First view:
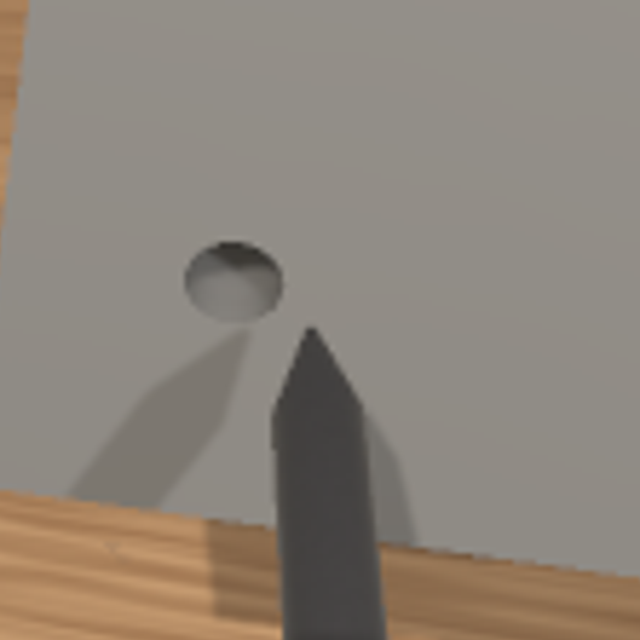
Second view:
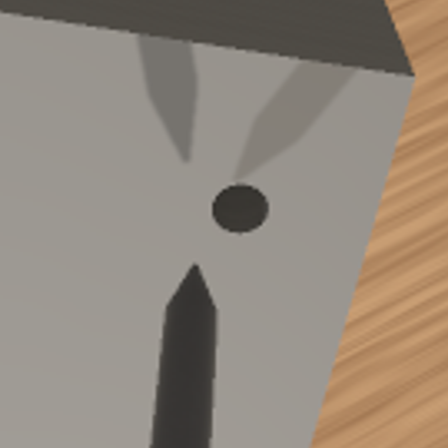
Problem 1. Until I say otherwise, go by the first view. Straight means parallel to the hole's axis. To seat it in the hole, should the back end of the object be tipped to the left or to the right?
left
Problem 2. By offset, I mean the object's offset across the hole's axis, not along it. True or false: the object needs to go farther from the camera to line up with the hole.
True
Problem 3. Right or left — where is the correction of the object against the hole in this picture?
Left
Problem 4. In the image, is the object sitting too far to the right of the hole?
Yes
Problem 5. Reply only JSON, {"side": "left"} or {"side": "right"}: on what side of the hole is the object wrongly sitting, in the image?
{"side": "right"}
